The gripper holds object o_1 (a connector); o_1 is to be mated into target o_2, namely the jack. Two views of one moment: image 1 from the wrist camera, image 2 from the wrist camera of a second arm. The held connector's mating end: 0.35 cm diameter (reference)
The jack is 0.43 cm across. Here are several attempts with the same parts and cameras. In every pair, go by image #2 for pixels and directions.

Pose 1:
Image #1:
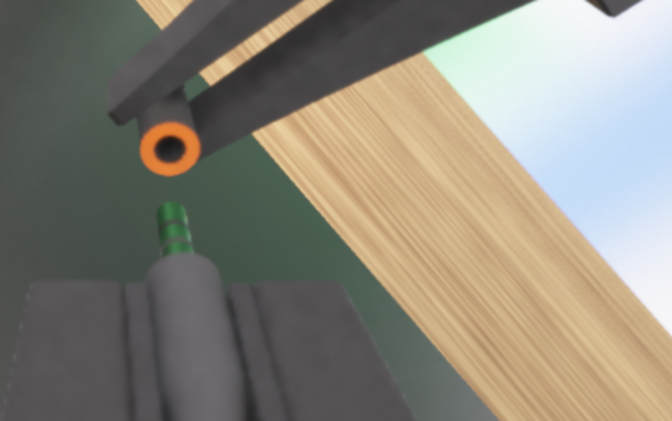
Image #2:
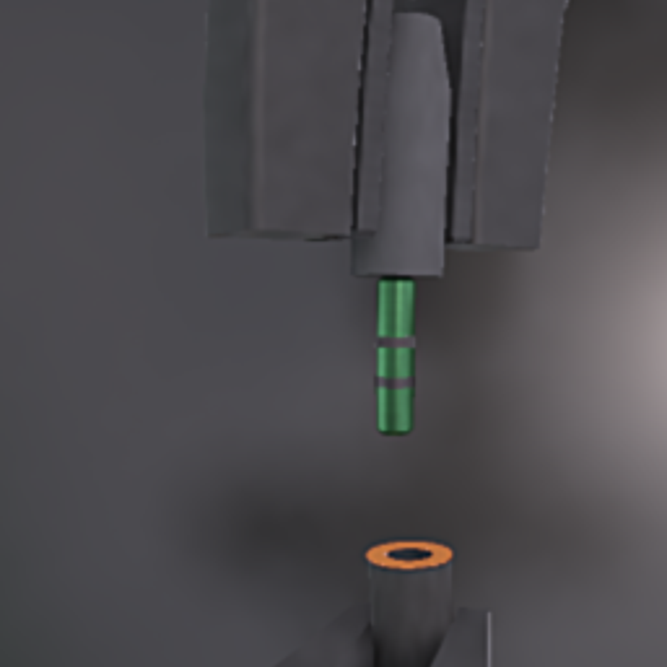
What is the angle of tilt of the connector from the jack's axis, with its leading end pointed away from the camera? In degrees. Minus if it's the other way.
0
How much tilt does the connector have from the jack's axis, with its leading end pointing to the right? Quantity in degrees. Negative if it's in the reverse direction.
0
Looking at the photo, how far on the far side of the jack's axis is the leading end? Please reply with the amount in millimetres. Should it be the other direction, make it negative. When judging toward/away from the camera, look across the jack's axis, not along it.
2.7
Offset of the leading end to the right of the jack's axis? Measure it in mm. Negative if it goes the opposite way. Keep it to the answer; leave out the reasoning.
-1.1

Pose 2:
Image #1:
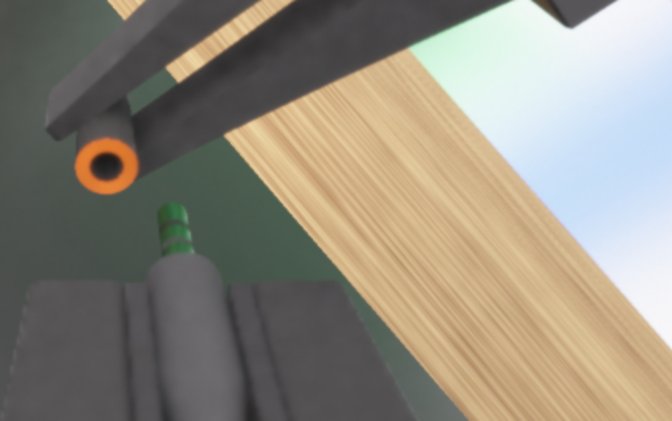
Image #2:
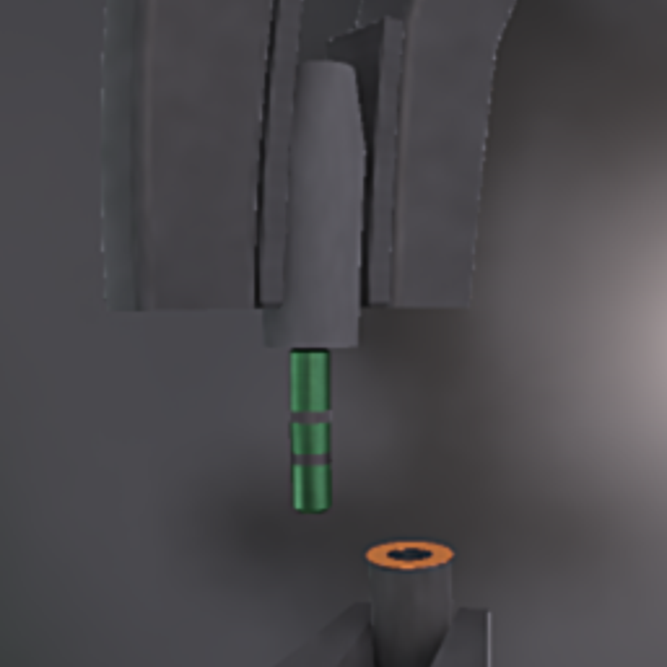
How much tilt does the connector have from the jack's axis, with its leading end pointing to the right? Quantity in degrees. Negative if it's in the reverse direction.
0
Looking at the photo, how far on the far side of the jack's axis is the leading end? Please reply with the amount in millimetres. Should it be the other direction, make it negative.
-1.4
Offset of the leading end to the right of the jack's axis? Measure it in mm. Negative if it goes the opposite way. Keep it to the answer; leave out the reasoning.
-8.4

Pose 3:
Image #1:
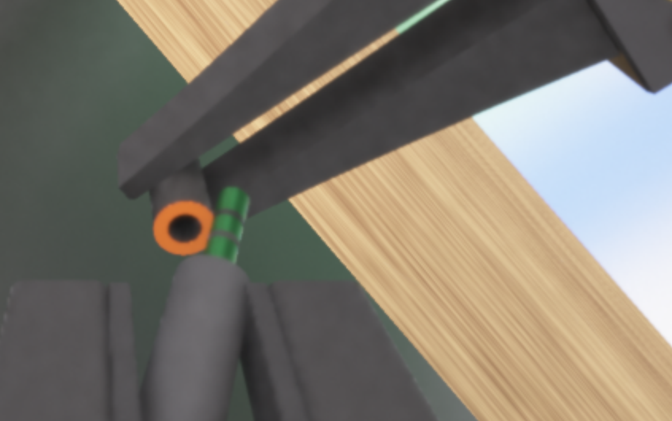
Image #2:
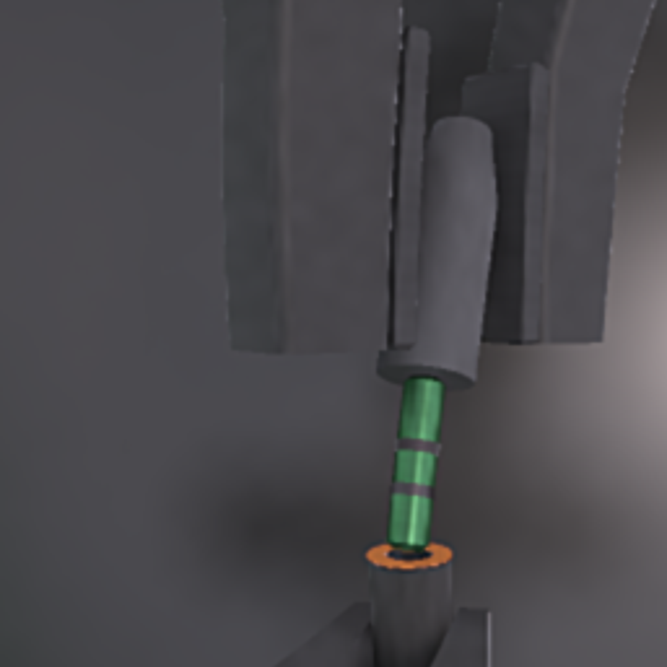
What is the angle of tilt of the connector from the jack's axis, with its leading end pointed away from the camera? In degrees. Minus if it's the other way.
-19
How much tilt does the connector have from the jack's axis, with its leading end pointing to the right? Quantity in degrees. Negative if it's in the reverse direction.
-7
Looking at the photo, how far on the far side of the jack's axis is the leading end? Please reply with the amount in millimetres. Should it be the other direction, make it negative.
-8.3
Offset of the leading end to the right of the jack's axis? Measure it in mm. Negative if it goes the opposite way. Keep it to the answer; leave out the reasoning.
-0.2

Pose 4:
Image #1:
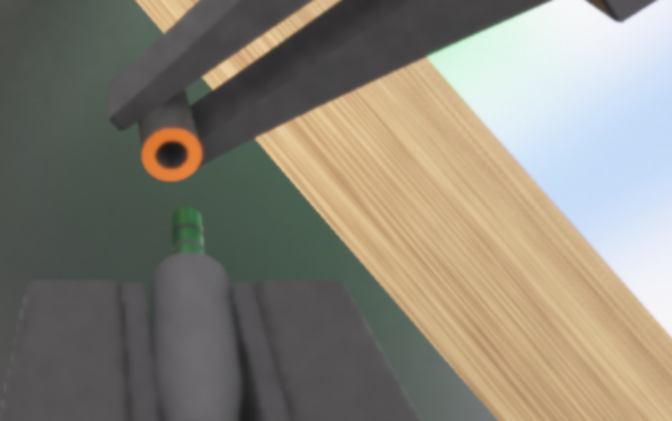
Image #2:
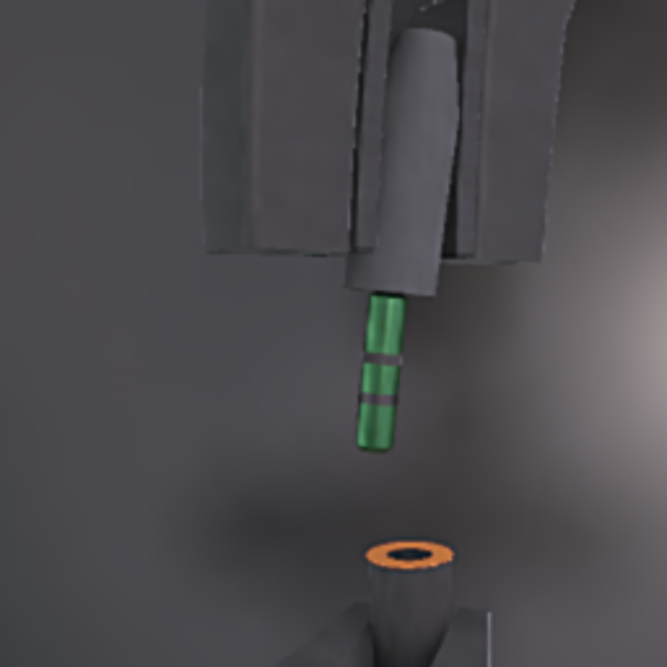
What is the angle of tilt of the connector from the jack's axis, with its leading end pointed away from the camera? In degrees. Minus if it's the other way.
-1
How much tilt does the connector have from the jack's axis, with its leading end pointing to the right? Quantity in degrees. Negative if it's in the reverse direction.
-5
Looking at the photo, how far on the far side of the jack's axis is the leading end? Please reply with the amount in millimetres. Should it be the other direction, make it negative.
2.1
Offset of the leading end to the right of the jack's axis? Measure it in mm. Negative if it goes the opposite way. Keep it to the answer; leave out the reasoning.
-3.0

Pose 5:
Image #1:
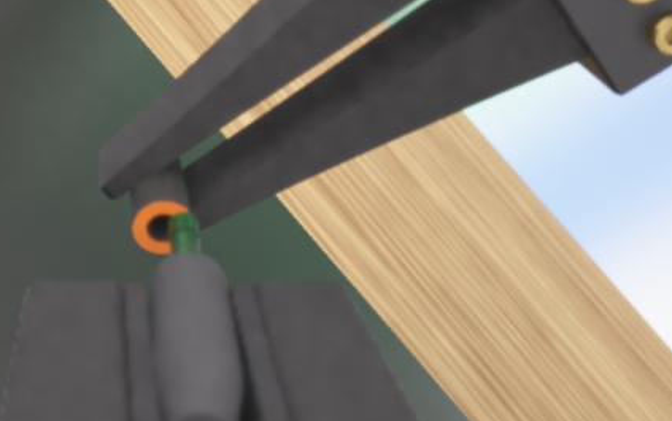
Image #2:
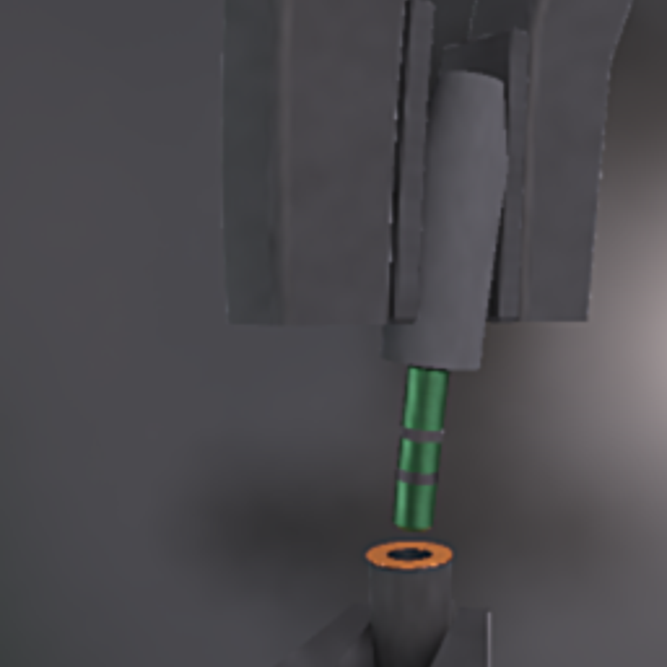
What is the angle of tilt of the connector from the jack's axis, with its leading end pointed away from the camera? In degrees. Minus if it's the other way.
2
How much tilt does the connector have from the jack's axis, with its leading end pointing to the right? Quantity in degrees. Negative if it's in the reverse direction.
-6
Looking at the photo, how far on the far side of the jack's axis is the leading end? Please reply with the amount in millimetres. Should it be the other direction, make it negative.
-3.6
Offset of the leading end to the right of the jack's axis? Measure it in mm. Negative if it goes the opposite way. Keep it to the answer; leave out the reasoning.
0.3

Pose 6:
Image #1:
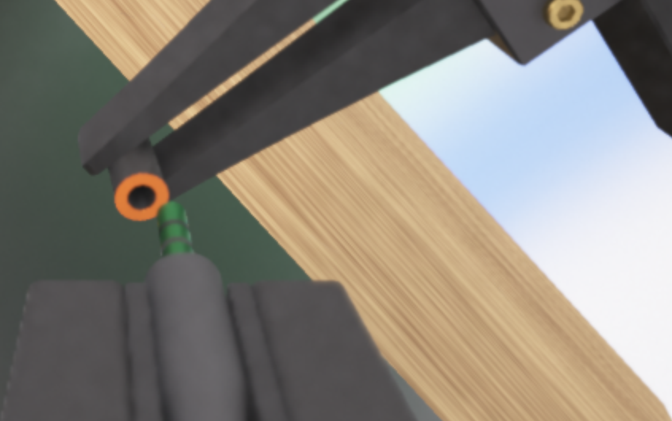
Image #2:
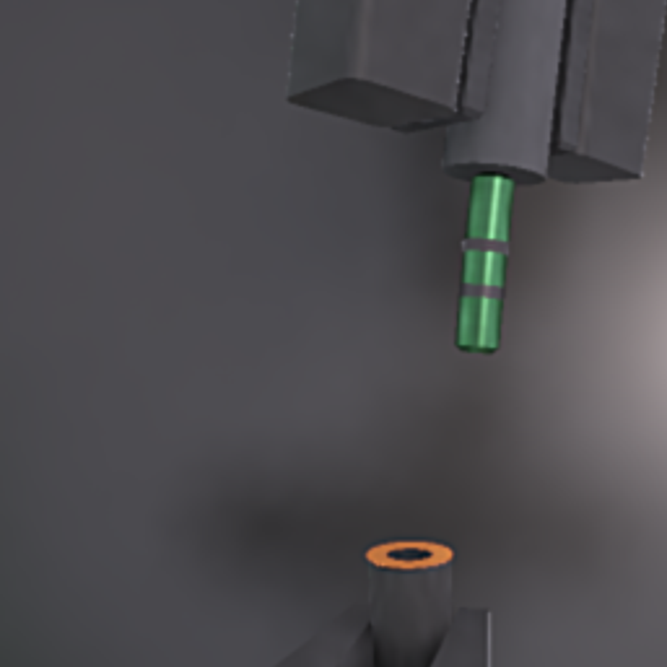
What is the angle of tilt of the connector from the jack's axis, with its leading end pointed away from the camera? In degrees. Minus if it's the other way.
-3
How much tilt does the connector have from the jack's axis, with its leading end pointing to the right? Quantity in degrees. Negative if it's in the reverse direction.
-4
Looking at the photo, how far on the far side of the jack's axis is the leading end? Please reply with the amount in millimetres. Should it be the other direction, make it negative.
-7.3
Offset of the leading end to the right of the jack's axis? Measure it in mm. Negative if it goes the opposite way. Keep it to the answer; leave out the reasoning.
5.6
